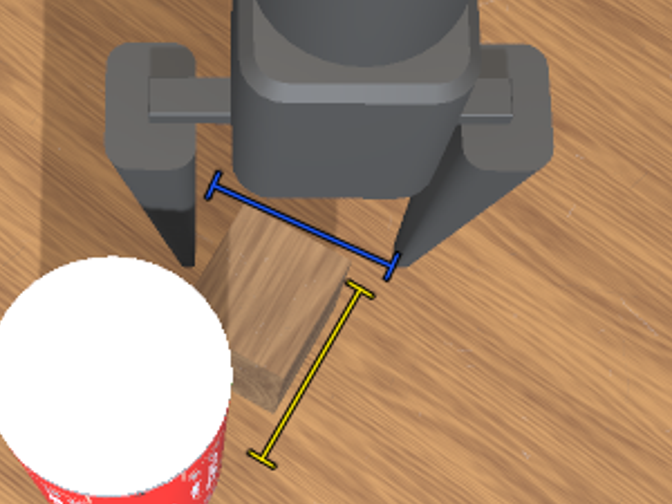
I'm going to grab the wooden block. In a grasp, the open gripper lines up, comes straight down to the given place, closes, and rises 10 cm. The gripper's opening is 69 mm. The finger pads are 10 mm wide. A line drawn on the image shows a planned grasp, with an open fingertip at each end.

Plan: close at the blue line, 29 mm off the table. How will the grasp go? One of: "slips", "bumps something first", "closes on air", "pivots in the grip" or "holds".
closes on air
